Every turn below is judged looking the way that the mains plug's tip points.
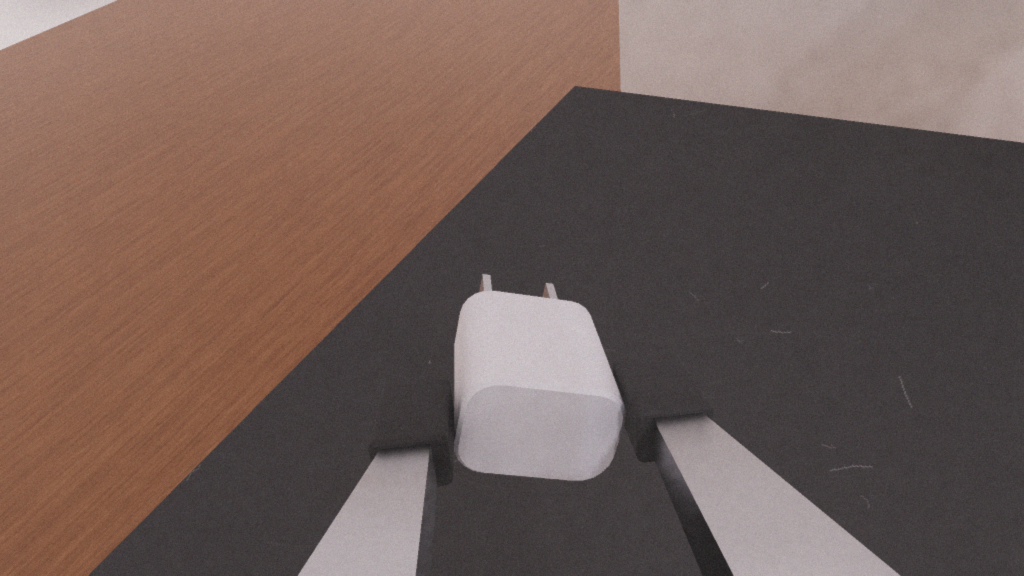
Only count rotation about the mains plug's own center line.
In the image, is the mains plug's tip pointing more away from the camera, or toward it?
away
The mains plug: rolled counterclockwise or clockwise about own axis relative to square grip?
clockwise
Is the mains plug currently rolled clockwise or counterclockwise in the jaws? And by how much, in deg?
clockwise, 16°
